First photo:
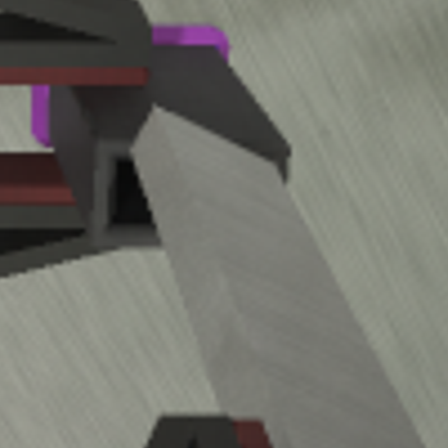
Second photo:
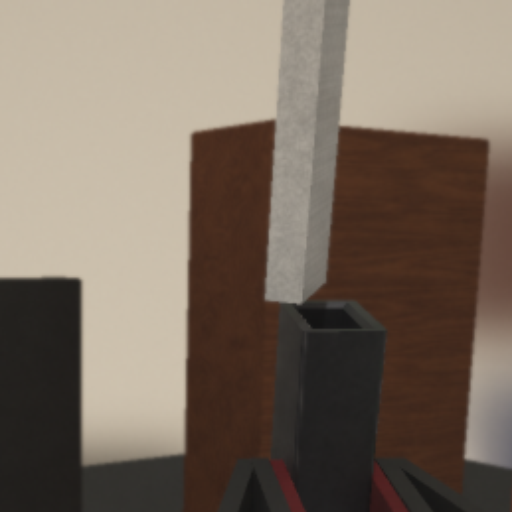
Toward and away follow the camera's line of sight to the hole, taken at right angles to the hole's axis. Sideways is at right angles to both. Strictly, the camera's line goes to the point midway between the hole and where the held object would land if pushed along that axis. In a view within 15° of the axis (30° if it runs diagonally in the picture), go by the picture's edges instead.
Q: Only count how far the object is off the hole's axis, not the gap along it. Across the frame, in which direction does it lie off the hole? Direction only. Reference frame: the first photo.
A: right
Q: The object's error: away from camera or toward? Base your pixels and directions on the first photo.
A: Toward the camera.
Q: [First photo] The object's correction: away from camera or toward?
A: Away from the camera.
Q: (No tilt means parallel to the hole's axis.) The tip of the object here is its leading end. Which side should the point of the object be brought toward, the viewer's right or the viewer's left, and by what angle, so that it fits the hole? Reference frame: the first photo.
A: The viewer's left, 2°
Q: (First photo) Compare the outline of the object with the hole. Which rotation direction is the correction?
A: Counterclockwise
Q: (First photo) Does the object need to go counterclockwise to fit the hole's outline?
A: Yes
